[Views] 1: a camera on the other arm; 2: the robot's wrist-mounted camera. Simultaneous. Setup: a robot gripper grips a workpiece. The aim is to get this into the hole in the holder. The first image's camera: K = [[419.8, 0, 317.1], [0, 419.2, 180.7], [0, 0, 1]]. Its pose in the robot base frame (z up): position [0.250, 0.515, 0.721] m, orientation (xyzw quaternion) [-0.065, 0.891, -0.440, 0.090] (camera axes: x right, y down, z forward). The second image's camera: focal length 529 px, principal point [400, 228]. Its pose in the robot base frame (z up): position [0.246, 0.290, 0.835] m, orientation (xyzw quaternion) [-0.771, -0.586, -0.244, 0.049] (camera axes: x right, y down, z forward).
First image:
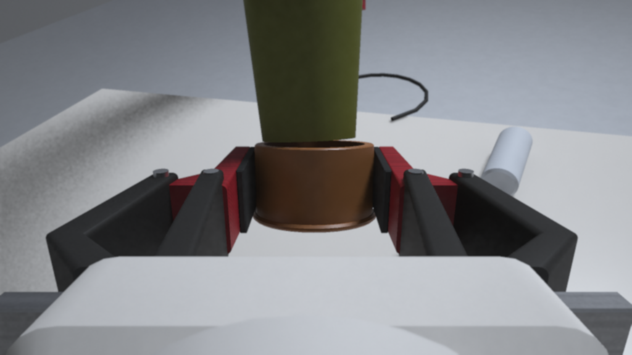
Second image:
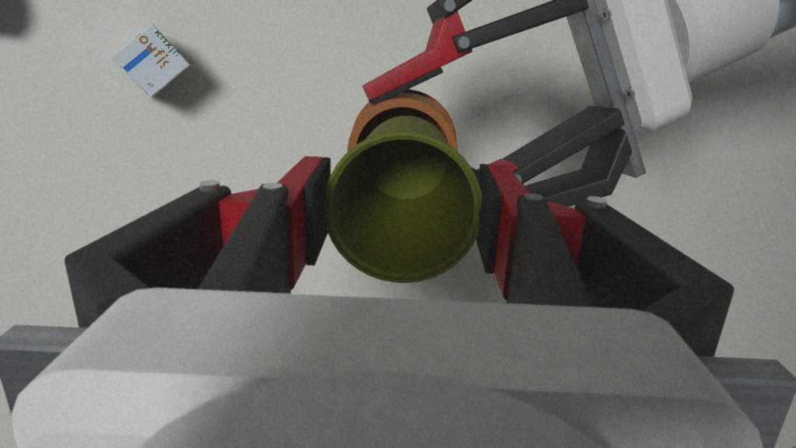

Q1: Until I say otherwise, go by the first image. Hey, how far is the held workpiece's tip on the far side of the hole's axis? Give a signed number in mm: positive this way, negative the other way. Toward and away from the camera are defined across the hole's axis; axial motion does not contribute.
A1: -1

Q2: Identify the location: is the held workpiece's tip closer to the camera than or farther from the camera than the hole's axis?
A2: Closer

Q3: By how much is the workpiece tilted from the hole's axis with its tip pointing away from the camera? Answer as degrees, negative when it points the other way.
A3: -1

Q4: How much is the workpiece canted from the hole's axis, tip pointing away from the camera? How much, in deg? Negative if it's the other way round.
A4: -1

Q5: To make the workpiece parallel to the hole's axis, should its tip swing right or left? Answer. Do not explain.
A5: Left

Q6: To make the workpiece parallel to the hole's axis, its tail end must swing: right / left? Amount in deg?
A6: 2 degrees right
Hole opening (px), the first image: [314, 143]
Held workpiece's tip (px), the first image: [309, 139]
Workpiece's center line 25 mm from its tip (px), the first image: [306, 73]
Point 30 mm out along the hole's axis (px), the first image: [314, 64]
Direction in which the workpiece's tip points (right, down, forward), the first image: [0.04, 0.99, 0.15]
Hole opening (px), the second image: [402, 155]
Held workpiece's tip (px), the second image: [406, 159]
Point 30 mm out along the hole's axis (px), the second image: [400, 171]
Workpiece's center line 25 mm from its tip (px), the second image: [405, 176]
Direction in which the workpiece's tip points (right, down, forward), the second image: [0.03, -0.37, 0.93]
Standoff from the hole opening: 2 mm
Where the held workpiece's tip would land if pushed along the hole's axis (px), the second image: [406, 158]
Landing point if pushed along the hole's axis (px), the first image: [309, 143]
